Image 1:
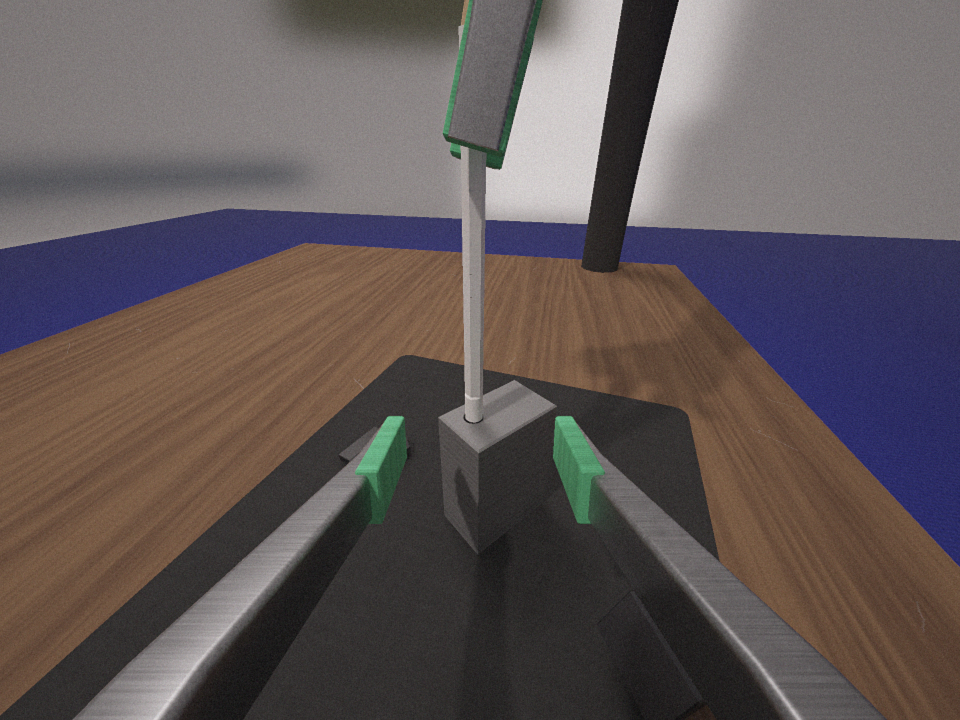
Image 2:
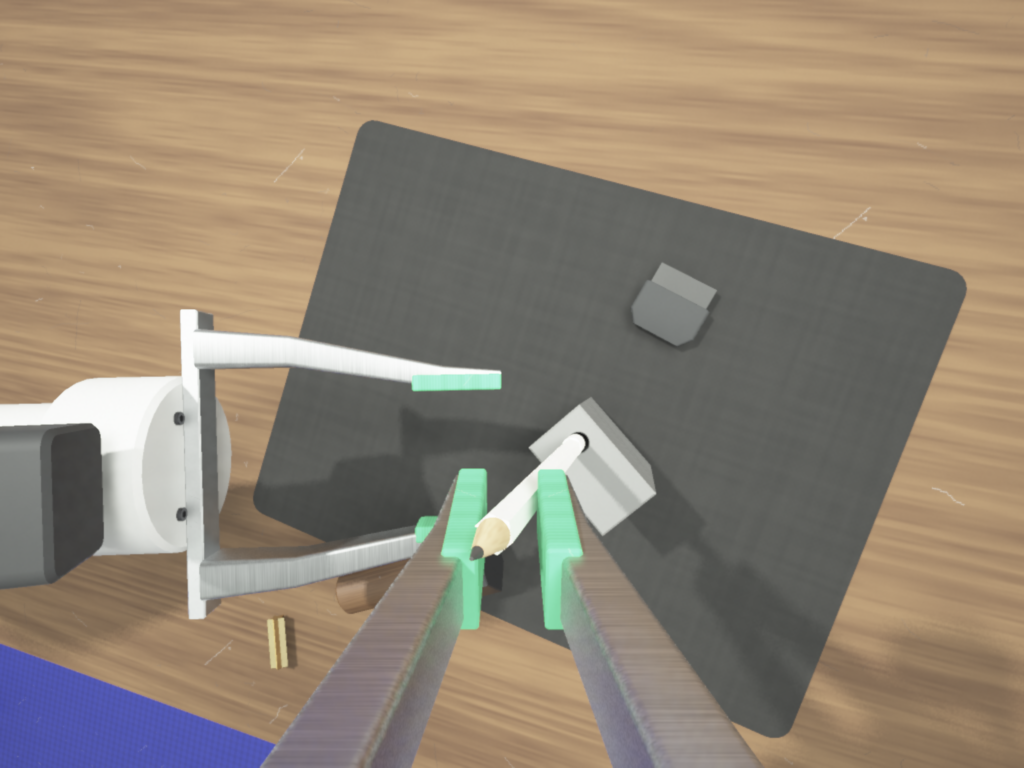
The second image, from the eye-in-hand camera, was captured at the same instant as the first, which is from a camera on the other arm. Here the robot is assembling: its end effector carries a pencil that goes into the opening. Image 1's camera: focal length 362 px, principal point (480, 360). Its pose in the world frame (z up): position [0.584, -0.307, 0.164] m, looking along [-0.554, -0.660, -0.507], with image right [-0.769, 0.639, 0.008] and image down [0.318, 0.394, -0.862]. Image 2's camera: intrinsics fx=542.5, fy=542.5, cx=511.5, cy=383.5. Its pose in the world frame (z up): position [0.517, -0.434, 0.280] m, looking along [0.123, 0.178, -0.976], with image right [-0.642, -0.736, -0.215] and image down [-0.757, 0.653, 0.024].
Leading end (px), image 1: (473, 418)
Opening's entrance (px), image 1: (473, 416)
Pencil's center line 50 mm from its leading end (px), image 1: (473, 307)
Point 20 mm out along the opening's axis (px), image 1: (473, 377)
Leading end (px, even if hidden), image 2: (575, 443)
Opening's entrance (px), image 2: (578, 442)
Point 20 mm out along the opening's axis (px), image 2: (573, 449)
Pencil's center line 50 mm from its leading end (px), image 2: (556, 464)
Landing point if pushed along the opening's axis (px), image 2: (575, 443)
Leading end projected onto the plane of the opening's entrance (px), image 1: (473, 418)
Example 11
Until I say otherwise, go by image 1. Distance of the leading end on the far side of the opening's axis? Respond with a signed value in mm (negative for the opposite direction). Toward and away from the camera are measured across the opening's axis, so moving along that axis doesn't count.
-1.2
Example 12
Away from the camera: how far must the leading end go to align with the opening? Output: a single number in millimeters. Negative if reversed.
1.2
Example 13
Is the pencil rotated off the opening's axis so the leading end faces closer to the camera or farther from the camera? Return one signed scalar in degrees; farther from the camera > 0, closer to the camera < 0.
0.9
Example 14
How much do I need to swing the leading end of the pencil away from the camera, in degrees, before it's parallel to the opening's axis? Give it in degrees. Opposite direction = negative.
-0.9
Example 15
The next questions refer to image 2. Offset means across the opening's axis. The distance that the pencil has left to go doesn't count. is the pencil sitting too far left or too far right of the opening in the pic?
too far left
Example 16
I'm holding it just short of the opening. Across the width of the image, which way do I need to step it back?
To the right.
